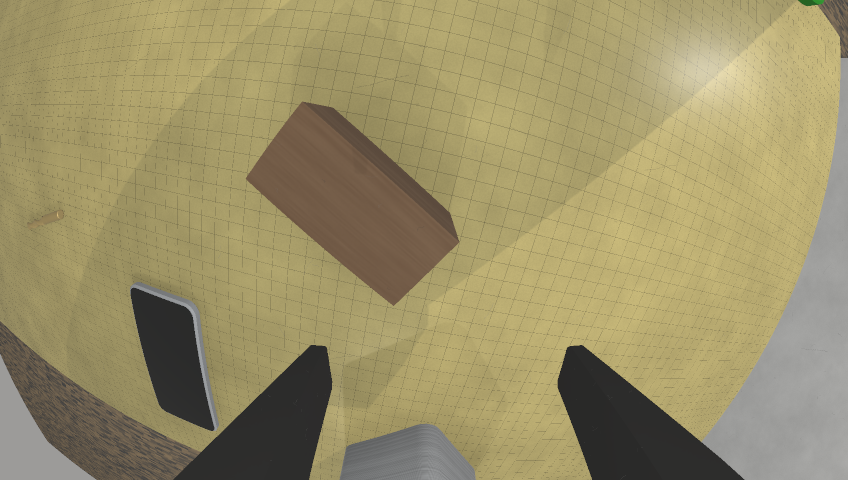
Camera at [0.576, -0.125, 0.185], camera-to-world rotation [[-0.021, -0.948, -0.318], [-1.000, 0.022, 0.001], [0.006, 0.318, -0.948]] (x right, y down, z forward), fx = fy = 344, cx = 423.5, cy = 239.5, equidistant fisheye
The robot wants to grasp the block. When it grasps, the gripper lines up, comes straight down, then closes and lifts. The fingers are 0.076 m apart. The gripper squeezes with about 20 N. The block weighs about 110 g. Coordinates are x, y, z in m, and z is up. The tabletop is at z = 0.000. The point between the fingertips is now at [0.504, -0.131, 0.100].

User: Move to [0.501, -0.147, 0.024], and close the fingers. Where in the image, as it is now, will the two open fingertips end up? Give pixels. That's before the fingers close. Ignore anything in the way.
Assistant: [394, 275] and [537, 276]

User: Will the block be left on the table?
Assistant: Yes
